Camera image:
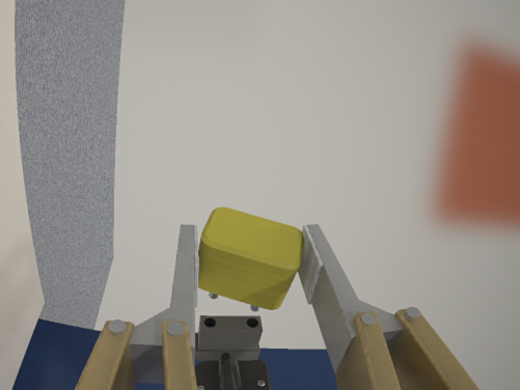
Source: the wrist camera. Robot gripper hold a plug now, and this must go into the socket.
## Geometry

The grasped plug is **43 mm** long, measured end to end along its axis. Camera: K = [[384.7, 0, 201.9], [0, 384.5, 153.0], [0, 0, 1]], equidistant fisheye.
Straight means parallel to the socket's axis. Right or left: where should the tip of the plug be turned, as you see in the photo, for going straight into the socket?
right
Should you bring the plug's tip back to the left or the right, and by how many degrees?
The right, 4.1°
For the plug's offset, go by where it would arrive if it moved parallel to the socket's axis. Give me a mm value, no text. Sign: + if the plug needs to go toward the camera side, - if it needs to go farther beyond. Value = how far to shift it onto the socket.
5.1
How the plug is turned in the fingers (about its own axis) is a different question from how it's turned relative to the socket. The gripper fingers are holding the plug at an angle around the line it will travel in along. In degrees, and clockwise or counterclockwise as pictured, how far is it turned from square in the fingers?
18.7 degrees, clockwise
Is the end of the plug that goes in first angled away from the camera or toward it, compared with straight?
away
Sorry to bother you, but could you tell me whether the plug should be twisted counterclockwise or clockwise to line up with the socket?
Counterclockwise
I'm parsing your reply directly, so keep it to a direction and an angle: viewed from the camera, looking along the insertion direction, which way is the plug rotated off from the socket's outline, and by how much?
clockwise 18.3°
